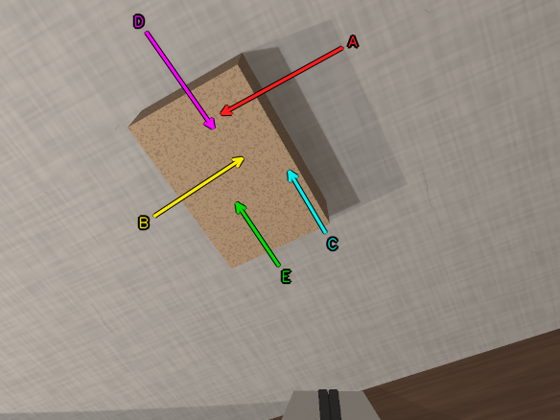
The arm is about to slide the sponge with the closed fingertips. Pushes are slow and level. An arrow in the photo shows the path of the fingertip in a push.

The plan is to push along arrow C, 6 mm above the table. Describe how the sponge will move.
It slides, and turns counterclockwise by about 15° (seen from above).
